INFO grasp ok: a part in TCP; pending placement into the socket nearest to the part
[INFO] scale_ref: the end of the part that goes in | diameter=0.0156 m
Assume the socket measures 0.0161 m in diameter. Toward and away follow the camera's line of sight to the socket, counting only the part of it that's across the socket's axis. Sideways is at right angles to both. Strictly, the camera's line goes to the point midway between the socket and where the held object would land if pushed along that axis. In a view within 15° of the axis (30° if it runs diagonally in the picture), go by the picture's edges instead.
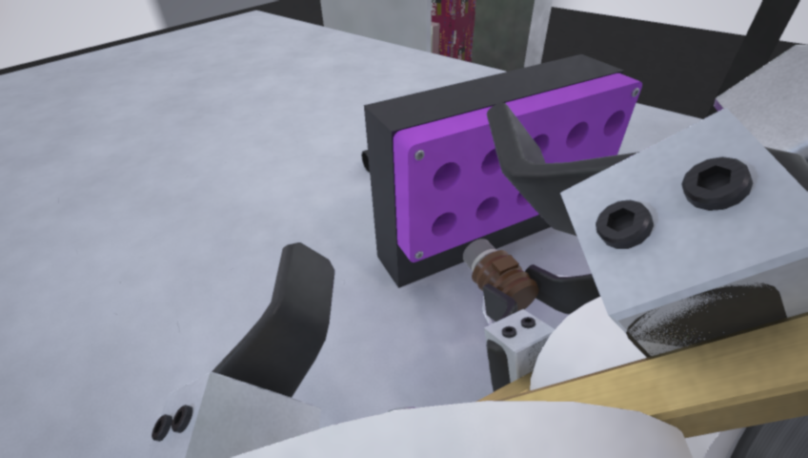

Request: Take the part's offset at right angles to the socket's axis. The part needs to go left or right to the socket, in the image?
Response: Left
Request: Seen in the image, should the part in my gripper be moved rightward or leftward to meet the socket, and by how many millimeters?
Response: Leftward, 3 mm
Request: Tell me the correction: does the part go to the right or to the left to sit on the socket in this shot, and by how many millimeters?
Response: To the left, 3 millimeters
